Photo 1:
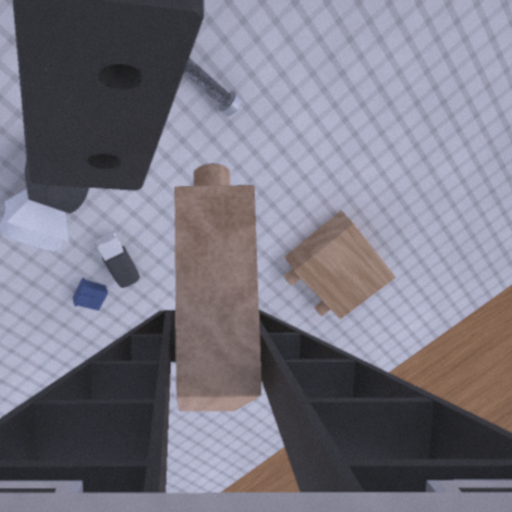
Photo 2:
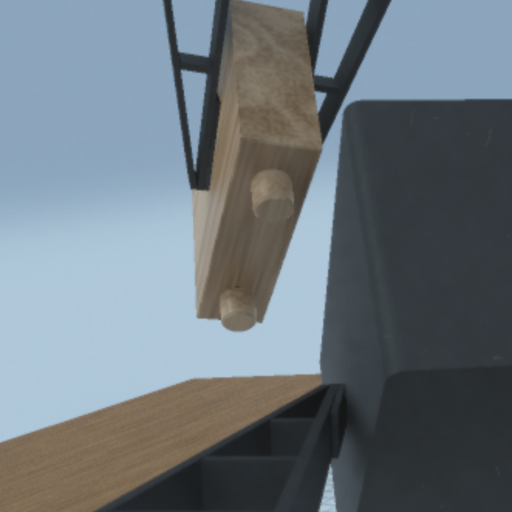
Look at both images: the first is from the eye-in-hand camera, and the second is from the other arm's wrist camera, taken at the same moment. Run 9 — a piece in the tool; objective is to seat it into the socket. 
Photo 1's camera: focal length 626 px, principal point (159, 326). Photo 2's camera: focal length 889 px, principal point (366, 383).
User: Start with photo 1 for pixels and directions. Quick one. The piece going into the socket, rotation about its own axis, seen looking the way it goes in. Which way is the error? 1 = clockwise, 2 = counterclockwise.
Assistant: 2

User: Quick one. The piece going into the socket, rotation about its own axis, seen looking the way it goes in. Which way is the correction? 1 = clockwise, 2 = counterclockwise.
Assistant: 1

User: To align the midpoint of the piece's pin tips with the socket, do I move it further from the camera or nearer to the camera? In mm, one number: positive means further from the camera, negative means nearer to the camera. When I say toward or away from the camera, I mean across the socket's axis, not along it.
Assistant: -21.0

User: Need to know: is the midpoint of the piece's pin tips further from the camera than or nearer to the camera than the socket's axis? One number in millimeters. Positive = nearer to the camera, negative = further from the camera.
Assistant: -21.0

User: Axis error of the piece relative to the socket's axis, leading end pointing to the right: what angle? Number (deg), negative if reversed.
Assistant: -0.3

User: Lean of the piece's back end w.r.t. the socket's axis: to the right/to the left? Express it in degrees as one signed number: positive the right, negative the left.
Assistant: +0.3
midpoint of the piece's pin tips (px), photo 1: (208, 202)
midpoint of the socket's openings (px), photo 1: (111, 124)
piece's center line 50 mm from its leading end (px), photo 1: (211, 384)
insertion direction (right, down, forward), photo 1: [0.00, -0.98, 0.18]
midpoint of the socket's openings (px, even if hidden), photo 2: (389, 261)
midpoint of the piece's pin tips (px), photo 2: (255, 271)
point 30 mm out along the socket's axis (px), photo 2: (371, 161)
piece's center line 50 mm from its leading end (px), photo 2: (243, 122)
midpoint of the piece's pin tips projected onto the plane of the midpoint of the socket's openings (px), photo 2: (258, 312)
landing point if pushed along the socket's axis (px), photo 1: (207, 162)
